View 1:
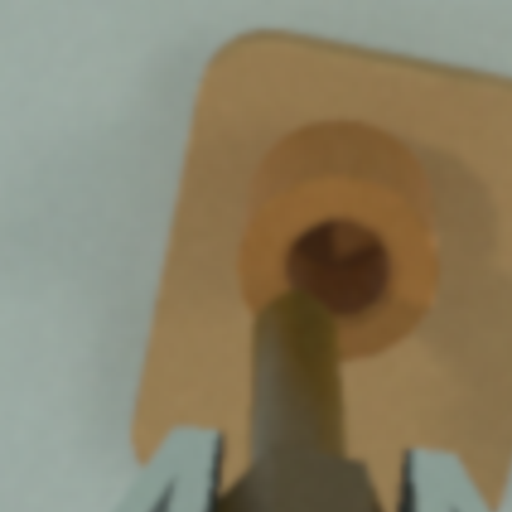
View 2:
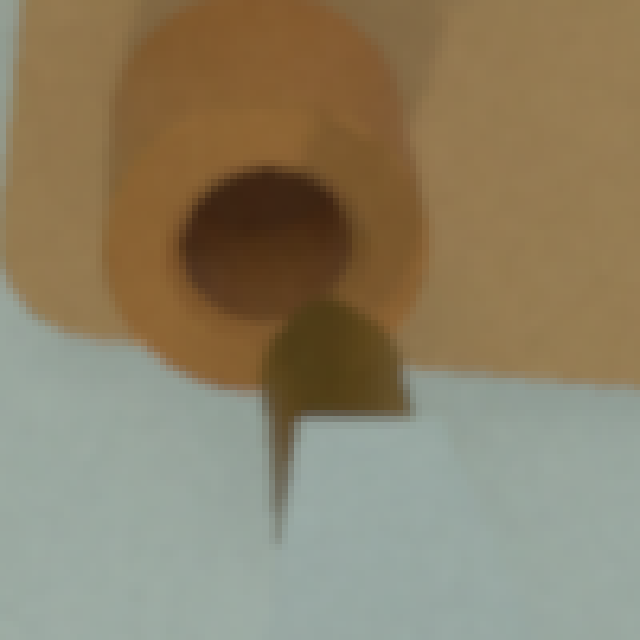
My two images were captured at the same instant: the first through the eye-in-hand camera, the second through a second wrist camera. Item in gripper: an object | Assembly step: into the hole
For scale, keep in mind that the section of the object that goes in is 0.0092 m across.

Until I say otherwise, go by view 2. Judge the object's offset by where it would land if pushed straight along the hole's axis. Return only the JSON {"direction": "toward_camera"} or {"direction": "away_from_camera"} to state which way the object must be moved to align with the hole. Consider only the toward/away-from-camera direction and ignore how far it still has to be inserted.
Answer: {"direction": "toward_camera"}
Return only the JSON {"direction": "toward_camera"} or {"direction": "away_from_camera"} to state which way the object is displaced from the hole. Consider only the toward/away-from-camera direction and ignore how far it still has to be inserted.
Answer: {"direction": "away_from_camera"}
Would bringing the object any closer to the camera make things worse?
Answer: No
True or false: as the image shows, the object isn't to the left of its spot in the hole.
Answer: True
